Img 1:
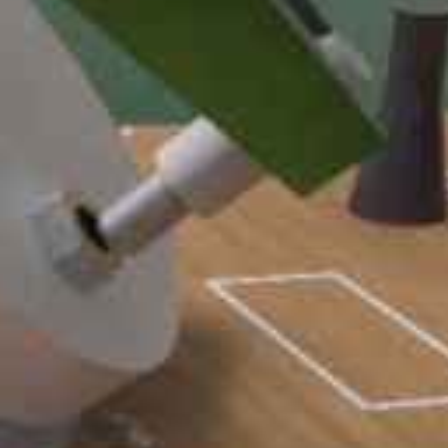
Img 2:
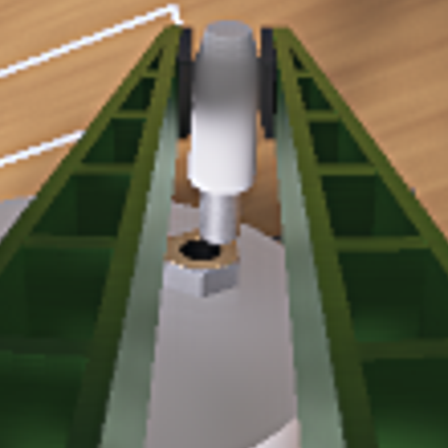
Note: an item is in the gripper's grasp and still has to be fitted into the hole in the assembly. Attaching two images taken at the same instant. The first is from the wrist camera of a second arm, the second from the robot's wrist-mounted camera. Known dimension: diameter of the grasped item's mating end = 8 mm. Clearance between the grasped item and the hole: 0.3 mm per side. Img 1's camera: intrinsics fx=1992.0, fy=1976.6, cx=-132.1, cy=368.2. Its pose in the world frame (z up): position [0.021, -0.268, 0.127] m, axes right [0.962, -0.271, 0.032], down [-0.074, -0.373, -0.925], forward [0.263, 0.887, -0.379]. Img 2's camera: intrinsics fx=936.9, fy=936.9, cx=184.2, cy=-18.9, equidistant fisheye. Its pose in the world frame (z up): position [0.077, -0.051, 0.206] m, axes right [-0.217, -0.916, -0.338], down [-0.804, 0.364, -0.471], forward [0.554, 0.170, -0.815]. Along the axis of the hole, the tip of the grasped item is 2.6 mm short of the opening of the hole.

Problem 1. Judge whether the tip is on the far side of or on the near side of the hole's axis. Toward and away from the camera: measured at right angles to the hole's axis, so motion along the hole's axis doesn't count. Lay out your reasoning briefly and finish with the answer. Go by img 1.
Img 1: tip at [112, 239], hole at [92, 229]
Img 2: tip at [219, 236], hole at [200, 250]
Let g be the gap along the axis, d the offset away from img 1's camera, and s the offset downward in img 1
s ≈ 2.9 mm
In img 1 it looks 1.6 mm out along the axis: 0.94 g + 0.34 d = 1.6
In img 2 it looks 3.6 mm across the axis (right is positive): -0.84 d + 0.55 s = 3.6
Solving: g = 2.6 mm, d = -2.4 mm
Answer: Near side
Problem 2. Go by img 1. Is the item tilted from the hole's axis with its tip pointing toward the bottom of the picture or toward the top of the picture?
Down
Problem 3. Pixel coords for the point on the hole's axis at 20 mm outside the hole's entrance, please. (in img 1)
[201, 157]
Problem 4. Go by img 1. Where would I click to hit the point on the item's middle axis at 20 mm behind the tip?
[216, 160]
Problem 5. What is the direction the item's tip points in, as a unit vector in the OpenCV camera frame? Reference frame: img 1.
[-0.68, 0.54, 0.49]
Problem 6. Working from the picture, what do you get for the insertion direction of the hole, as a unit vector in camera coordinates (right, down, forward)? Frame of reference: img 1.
[-0.74, 0.49, 0.46]
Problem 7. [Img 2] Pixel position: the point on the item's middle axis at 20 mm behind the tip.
[223, 149]
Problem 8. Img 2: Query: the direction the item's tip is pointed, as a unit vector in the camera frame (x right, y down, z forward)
[-0.02, 0.94, 0.33]
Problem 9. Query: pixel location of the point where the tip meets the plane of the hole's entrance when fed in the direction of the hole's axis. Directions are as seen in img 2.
[219, 247]
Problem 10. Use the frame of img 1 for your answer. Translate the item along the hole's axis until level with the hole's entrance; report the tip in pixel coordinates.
[99, 248]
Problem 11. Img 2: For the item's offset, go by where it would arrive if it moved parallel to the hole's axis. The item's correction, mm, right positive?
-3.6 mm
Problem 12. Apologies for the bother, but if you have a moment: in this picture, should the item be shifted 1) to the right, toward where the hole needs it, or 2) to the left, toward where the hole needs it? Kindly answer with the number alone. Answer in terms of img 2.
2
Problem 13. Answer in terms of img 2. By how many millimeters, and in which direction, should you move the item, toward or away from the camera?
1.2 mm toward the camera
